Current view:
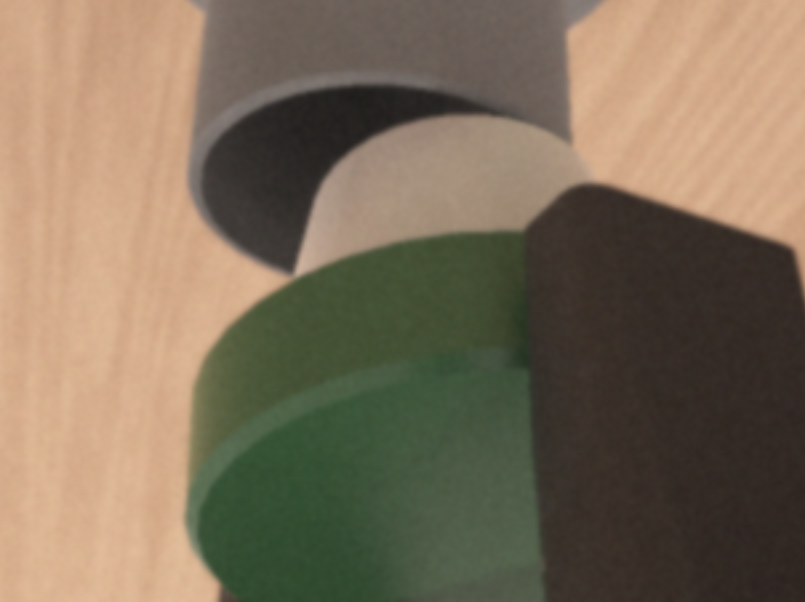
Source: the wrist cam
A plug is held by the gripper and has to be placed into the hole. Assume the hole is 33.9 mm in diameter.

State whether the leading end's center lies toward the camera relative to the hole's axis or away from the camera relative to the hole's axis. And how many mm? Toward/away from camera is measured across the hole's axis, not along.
Toward, 2 mm
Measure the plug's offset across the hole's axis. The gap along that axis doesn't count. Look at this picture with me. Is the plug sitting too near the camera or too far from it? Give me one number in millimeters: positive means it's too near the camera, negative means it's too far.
+2 mm
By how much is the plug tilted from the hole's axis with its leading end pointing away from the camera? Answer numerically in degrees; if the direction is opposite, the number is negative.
7.8
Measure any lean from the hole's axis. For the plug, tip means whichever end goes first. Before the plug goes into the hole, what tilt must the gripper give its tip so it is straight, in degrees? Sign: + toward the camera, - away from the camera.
+7.8°
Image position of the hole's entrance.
(381, 198)
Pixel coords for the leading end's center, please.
(458, 219)
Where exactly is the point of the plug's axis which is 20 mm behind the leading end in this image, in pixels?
(475, 399)
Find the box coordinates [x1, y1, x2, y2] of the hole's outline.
[201, 84, 560, 289]
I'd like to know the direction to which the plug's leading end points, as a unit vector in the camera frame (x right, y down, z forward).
[-0.07, -0.80, 0.60]
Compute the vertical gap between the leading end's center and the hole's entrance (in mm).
3 mm
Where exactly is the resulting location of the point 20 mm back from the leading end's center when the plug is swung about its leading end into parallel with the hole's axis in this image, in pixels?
(458, 415)
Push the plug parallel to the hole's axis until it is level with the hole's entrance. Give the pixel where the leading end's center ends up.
(458, 189)
